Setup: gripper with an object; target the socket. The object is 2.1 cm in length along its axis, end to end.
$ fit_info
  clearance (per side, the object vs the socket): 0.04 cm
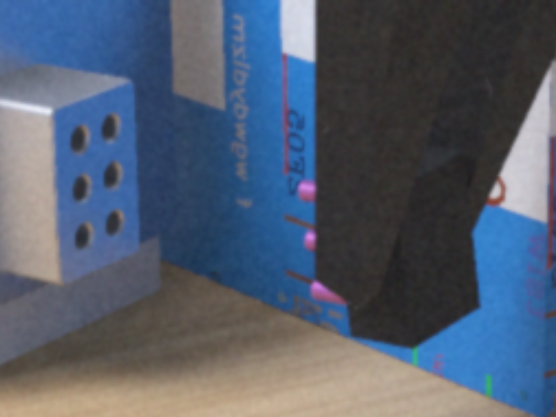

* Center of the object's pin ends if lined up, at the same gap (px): (328, 228)

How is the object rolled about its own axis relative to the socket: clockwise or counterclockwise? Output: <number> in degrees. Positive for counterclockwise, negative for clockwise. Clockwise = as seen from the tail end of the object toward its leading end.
6

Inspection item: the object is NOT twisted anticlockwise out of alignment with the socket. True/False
False

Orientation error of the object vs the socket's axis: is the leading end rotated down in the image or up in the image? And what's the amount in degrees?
1° down

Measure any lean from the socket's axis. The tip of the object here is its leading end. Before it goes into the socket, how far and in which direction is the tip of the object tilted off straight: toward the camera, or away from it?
6° away from the camera

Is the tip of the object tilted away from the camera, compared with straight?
Yes

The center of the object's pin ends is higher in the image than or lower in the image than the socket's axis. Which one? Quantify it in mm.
0.3 mm lower
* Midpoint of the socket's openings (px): (97, 182)
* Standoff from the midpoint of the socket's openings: 44.1 mm
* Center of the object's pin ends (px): (328, 230)
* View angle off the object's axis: 52°
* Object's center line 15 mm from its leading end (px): (406, 244)

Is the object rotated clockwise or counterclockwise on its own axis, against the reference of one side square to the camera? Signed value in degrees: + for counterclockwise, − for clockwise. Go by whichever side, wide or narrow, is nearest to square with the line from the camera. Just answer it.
27
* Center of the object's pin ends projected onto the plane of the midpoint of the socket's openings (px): (97, 184)
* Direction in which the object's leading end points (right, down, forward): [-0.78, -0.20, 0.60]
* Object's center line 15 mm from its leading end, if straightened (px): (411, 247)
